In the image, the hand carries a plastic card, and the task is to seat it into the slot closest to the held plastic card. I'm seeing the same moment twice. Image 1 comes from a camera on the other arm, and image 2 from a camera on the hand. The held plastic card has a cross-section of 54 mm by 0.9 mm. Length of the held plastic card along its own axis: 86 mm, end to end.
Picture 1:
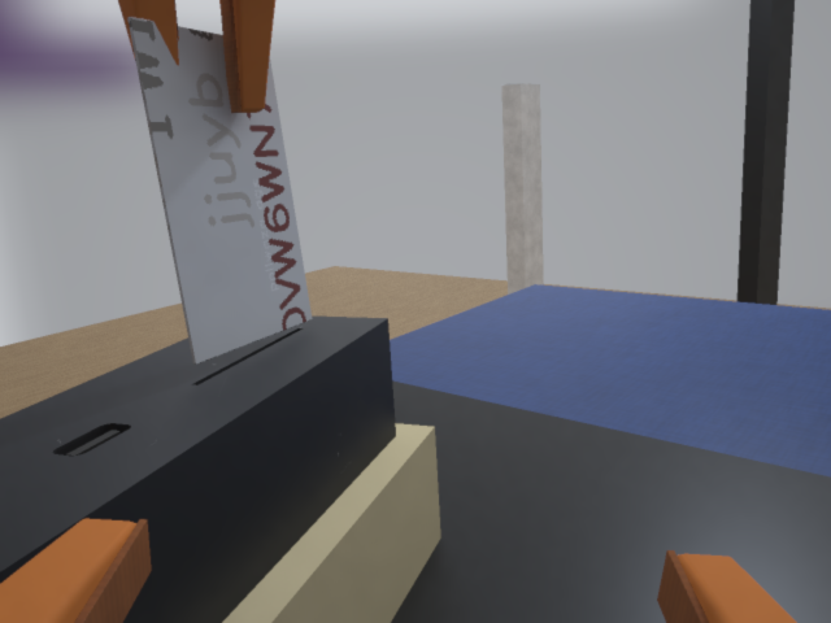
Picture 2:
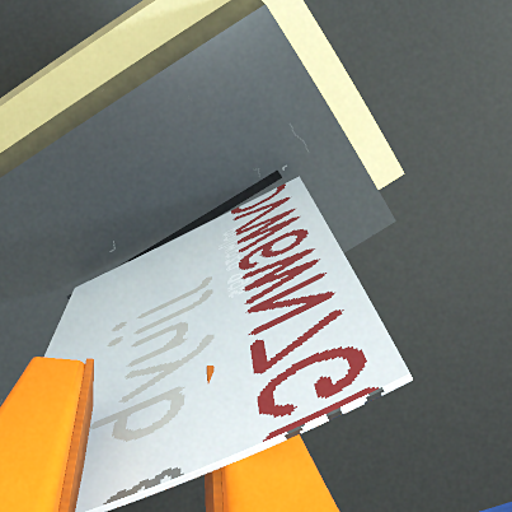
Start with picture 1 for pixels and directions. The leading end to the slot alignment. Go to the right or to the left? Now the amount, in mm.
2 mm left
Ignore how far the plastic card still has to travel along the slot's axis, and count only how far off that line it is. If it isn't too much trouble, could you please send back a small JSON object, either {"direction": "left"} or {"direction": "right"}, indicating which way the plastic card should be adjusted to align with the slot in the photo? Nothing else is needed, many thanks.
{"direction": "left"}
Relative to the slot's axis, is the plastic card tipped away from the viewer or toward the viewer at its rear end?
away
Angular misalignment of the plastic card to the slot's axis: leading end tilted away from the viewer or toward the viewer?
toward
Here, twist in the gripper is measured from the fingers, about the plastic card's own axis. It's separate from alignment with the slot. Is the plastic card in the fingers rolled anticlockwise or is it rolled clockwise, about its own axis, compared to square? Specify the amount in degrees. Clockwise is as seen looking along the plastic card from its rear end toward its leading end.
31.5 deg anticlockwise
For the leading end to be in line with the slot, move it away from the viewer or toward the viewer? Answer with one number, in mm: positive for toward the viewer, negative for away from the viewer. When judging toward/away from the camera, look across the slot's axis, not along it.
+3
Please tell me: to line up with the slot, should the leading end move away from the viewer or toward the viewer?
toward
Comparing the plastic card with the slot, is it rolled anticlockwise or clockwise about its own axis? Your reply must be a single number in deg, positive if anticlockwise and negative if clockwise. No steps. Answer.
-5.3
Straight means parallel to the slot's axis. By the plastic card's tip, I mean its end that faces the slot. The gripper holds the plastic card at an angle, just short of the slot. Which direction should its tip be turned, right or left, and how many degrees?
Left, 3.4 degrees
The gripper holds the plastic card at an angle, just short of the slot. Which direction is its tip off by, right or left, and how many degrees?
Right, 3.4 degrees
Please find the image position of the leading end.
[259, 339]
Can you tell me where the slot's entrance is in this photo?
[253, 353]
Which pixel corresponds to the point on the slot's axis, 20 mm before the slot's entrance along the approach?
[246, 284]
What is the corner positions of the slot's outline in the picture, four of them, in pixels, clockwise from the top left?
[191, 384], [297, 328], [302, 328], [198, 384]
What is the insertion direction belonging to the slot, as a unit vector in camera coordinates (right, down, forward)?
[0.06, 0.97, 0.23]
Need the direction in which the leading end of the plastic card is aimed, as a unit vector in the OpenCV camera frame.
[0.13, 0.98, 0.16]
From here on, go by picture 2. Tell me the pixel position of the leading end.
[185, 235]
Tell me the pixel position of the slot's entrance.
[170, 240]
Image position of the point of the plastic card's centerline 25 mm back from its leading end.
[182, 278]
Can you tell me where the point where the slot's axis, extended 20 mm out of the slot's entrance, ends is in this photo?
[168, 282]
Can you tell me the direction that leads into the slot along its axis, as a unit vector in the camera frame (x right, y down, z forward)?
[0.03, -0.28, 0.96]
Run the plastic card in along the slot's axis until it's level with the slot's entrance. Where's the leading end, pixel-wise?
[185, 230]
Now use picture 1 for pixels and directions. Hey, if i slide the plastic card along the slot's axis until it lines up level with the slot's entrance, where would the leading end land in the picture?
[260, 349]
